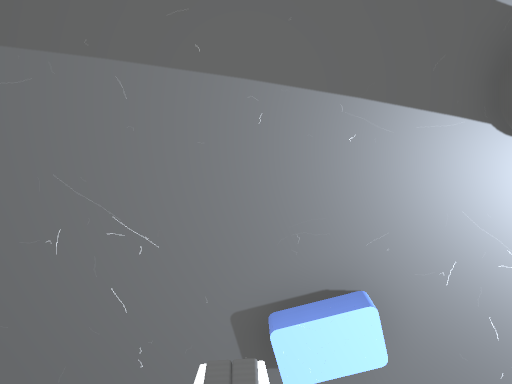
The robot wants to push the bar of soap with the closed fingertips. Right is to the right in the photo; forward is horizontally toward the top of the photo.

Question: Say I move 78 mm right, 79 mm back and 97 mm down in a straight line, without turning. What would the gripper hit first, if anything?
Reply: Nothing
